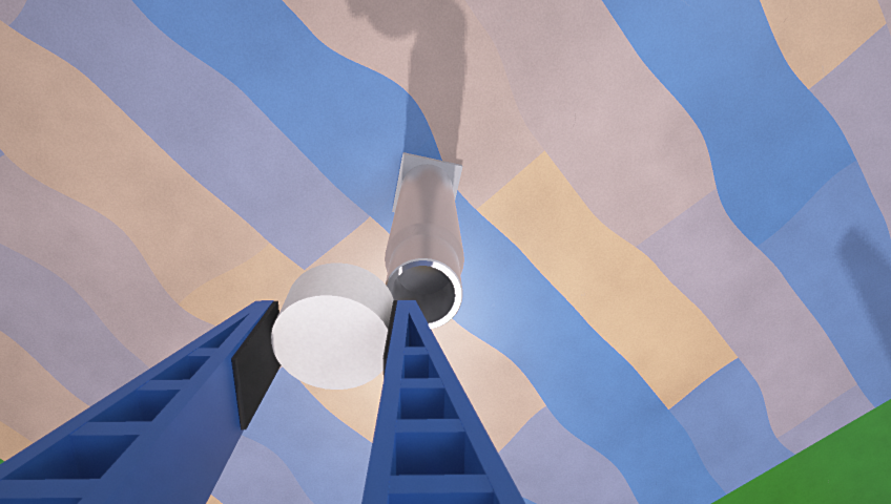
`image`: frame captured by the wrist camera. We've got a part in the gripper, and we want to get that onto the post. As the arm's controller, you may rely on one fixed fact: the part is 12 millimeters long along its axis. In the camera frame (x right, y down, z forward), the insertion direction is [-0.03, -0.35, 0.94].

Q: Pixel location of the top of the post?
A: (423, 295)
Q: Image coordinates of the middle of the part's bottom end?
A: (341, 308)
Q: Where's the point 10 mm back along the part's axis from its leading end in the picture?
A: (333, 337)
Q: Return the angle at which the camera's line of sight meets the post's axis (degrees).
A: 26
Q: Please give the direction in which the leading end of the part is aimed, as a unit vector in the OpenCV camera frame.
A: [-0.03, -0.48, 0.88]
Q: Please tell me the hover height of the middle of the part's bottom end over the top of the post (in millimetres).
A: 9.3
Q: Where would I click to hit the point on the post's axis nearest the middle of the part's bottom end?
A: (422, 314)
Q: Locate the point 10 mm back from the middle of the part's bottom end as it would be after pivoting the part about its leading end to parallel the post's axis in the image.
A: (333, 331)
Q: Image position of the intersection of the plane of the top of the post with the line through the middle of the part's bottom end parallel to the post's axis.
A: (348, 290)
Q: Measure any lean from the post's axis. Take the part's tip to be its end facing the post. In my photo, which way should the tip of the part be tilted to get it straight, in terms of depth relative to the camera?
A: Away from the camera
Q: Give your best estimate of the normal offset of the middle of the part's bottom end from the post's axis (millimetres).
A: 17.5
